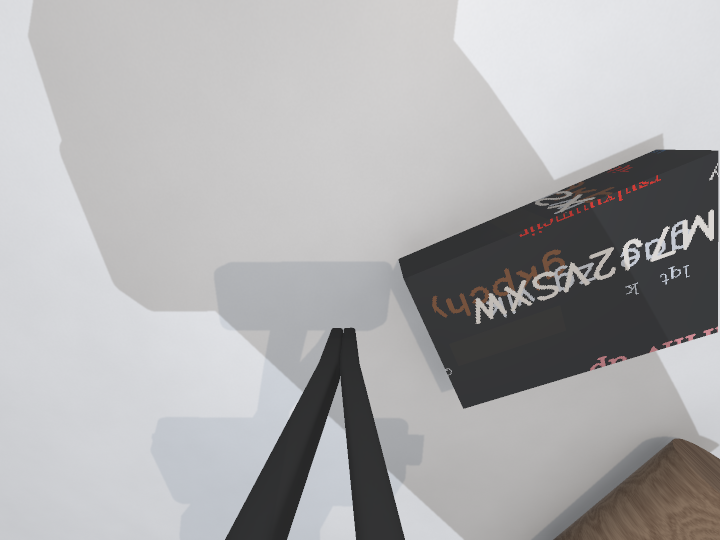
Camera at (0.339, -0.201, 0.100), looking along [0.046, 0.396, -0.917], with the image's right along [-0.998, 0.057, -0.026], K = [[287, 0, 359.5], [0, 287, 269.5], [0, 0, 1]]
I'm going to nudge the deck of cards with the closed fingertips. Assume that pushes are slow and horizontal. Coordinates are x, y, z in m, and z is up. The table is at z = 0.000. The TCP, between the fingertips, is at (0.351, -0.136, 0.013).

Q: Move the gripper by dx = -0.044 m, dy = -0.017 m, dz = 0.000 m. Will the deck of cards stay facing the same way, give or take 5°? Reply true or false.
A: false

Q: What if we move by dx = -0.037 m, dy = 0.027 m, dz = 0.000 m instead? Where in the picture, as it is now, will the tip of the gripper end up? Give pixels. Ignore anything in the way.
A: (440, 391)

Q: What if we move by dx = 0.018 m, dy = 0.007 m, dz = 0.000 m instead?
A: (297, 353)

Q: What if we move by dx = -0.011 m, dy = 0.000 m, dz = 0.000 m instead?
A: (375, 337)

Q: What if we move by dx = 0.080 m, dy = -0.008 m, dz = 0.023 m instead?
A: (66, 373)

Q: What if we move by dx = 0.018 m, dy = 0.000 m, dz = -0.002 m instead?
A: (297, 335)

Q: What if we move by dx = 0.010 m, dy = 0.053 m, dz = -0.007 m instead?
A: (332, 422)
